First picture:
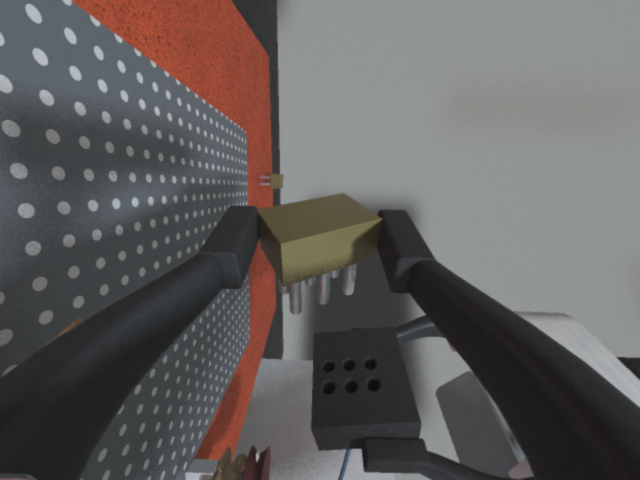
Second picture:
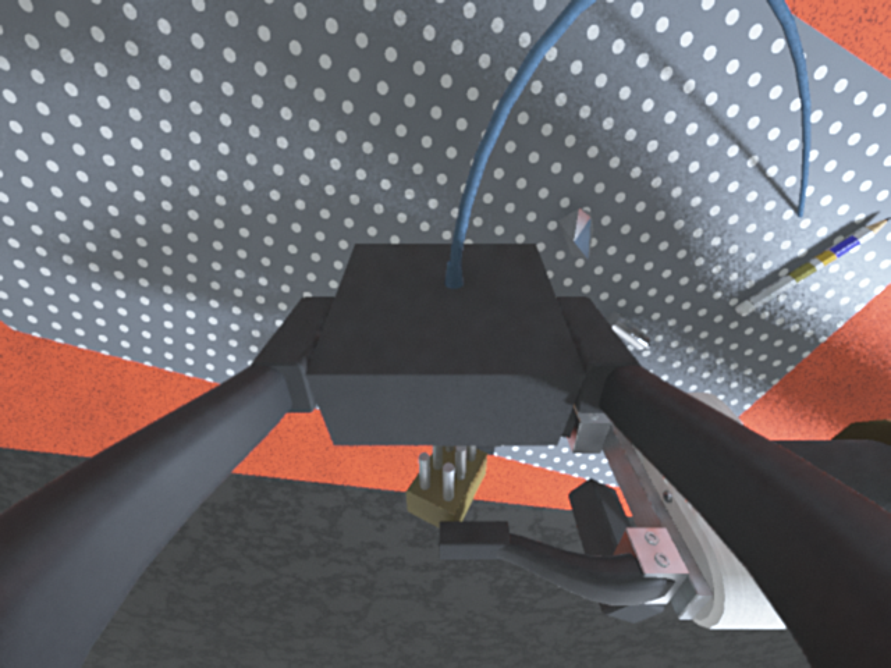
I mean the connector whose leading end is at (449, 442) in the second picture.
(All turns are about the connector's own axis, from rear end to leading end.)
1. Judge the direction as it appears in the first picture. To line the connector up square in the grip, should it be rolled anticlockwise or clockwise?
clockwise
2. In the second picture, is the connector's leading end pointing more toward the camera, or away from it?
toward
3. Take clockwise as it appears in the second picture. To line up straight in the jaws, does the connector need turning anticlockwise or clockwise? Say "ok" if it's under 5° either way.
anticlockwise
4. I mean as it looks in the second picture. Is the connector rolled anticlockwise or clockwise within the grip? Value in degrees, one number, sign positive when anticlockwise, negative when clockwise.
-28
